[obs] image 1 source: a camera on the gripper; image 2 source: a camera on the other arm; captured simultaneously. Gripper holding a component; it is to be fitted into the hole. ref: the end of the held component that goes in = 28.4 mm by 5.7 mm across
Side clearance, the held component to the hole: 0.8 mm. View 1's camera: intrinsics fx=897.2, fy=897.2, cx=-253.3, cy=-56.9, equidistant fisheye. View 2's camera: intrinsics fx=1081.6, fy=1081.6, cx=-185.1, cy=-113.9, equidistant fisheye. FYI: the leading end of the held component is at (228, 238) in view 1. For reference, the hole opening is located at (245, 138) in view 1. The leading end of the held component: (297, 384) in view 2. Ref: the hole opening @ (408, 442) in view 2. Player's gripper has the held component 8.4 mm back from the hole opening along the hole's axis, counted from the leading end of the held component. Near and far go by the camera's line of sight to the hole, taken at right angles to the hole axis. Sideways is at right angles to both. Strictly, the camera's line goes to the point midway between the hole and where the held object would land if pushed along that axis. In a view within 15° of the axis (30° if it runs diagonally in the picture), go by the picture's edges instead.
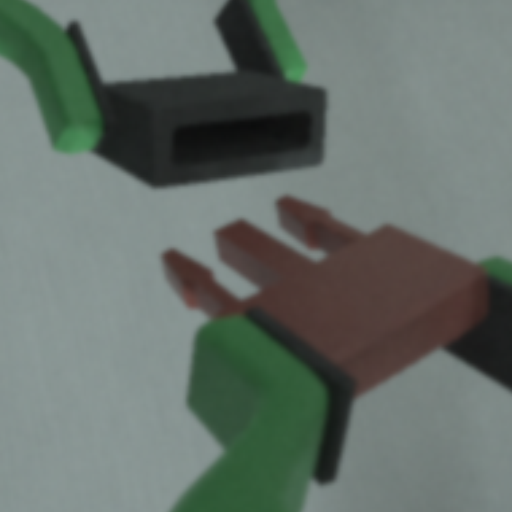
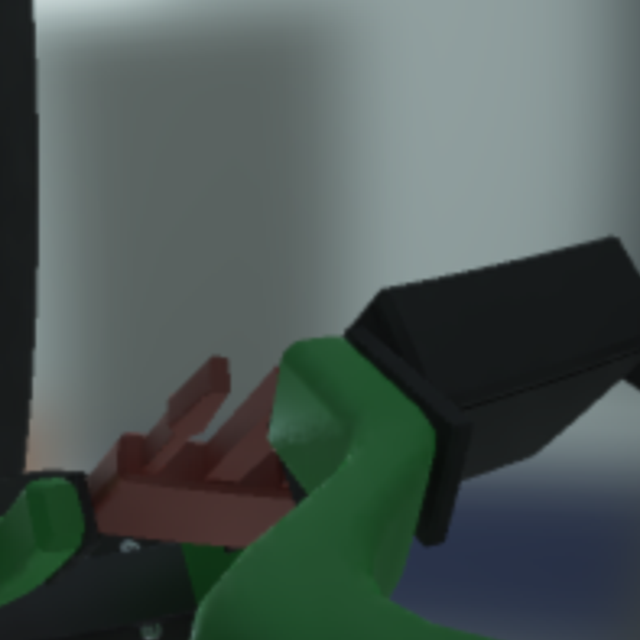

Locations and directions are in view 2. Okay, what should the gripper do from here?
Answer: Turn the component 17° clockwise, as seen from its tail end. Shift the component 16.6 mm to the right and 0.9 mm toward the viewer. Then slide it straight in.

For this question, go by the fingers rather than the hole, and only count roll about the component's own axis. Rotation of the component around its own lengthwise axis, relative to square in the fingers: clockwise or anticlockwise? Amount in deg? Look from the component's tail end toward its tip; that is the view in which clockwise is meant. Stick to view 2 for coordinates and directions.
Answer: 17° anticlockwise
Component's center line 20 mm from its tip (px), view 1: (286, 276)
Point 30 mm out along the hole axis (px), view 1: (343, 174)
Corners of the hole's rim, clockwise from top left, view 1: (172, 126), (312, 109), (310, 148), (171, 167)
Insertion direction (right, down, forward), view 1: [0.01, 0.01, 1.00]
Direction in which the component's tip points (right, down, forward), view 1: [0.04, 0.01, 1.00]
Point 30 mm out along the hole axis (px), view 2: (307, 530)
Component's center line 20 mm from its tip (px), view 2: (236, 447)
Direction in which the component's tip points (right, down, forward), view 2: [0.11, -0.80, -0.60]
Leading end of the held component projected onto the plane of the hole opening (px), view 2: (323, 353)
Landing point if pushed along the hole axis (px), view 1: (206, 224)
